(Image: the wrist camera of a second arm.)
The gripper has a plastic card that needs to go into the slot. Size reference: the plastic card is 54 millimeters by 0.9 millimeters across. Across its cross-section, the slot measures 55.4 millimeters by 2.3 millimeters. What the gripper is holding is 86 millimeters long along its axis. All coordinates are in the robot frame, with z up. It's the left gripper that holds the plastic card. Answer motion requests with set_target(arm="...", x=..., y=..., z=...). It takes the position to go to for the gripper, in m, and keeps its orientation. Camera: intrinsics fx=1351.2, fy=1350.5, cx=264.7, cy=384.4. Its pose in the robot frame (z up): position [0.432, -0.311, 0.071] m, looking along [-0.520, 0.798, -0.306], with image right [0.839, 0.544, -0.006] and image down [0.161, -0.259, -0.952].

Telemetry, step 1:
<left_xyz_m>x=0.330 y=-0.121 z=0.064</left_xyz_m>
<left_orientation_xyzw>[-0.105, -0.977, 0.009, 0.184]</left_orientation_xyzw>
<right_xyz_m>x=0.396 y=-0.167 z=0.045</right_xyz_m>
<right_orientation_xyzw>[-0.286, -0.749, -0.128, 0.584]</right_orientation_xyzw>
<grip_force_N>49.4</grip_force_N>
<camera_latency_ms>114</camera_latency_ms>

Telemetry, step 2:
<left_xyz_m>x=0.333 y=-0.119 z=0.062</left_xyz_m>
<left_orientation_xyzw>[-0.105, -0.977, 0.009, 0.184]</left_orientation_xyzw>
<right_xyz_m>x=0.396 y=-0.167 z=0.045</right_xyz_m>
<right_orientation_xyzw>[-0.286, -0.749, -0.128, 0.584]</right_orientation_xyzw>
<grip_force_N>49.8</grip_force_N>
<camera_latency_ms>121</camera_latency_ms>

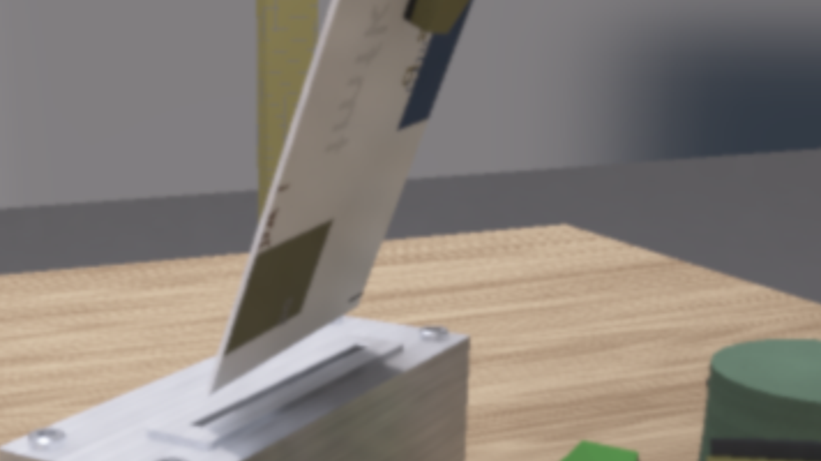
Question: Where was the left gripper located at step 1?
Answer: x=0.330 y=-0.121 z=0.064
